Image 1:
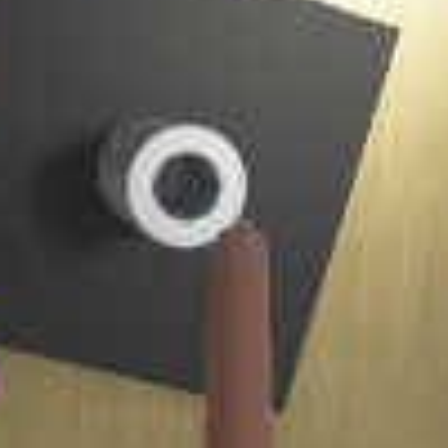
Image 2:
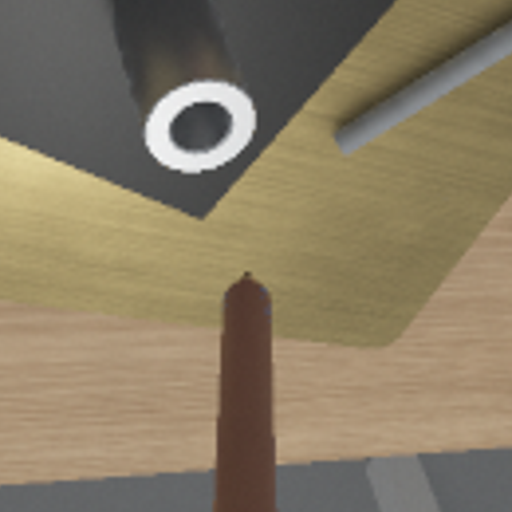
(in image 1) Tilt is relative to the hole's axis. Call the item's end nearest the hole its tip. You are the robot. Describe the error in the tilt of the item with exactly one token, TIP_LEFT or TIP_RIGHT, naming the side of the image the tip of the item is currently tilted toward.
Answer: TIP_RIGHT
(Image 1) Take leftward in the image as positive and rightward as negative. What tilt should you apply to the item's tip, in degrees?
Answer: 14°
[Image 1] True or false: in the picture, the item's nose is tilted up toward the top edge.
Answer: True
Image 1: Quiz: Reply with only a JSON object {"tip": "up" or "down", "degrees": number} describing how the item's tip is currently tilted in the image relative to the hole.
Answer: {"tip": "up", "degrees": 20}
